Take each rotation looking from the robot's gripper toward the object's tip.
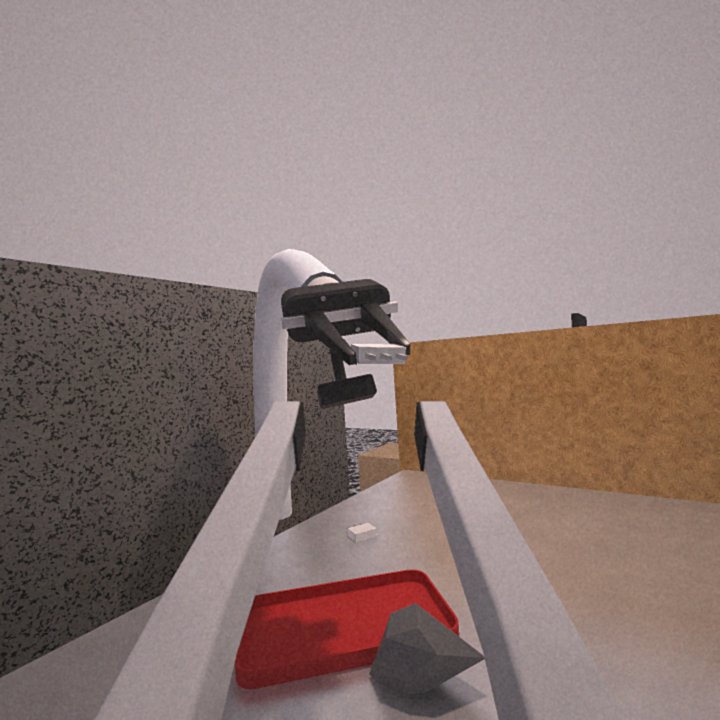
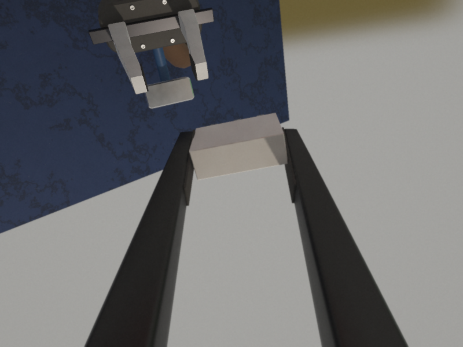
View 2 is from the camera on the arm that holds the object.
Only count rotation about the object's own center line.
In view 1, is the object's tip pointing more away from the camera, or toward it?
toward

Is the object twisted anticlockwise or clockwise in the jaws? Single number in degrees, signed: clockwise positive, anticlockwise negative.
-10

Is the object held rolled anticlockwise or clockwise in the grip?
anticlockwise
